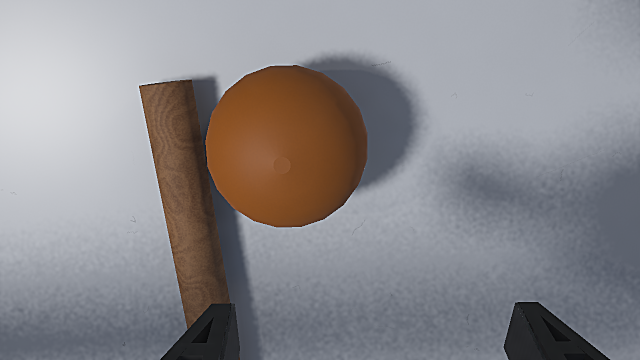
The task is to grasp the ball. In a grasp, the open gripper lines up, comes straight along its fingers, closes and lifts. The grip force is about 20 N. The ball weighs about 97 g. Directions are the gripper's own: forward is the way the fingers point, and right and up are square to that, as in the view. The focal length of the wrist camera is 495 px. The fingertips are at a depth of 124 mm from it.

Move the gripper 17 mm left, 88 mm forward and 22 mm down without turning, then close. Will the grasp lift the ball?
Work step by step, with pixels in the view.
Open fingertips: (230, 208) and (389, 207)
Their height above the table: 38 mm
Way in: a finger hits the ball at (226, 199).
Answer: No.

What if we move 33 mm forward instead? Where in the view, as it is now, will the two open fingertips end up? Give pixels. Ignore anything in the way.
(252, 245) and (472, 244)

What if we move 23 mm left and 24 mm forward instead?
(169, 264) and (401, 263)

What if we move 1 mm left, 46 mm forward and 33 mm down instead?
(261, 297) and (447, 296)
